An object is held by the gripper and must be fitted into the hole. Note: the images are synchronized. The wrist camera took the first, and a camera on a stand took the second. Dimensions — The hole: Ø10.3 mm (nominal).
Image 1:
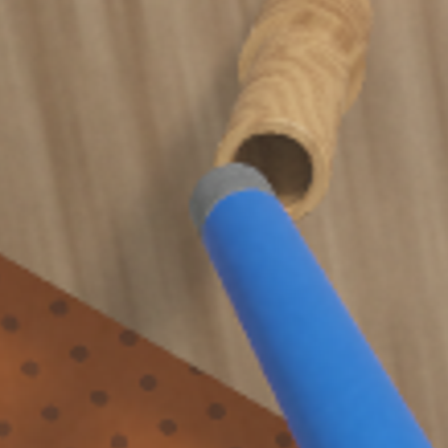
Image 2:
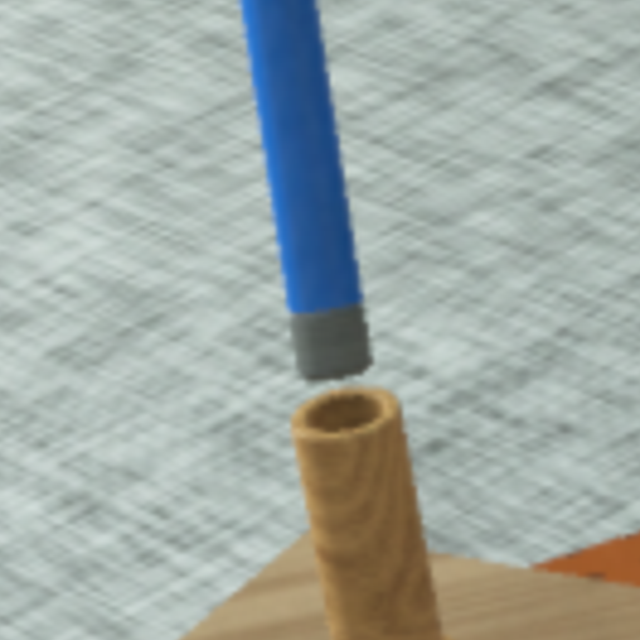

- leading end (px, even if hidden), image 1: [229, 199]
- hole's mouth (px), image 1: [271, 173]
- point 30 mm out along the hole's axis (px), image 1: [237, 287]
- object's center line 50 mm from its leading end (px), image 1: [345, 414]
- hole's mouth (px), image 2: [345, 411]
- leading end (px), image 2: [336, 376]
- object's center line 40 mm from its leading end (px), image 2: [289, 71]
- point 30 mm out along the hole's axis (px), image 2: [306, 205]
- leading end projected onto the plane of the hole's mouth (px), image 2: [346, 426]
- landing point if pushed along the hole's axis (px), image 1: [237, 175]
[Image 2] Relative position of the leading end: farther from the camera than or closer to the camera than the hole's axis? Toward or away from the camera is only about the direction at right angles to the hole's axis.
closer
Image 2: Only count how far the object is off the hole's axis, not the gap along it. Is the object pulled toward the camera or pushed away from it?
pulled
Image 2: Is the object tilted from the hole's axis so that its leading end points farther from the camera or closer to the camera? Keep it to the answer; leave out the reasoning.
closer
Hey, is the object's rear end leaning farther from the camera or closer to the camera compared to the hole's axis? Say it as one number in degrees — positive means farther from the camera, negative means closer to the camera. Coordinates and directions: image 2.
+19.9
